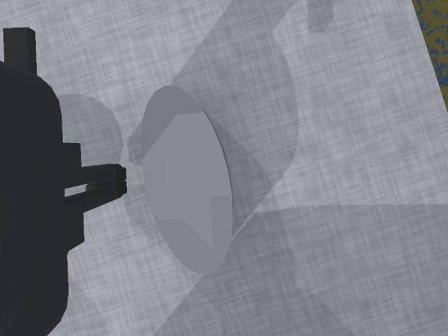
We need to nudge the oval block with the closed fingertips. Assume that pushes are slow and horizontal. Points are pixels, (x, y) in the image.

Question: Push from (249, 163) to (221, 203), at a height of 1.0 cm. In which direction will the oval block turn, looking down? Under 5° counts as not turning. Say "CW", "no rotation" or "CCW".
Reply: CW
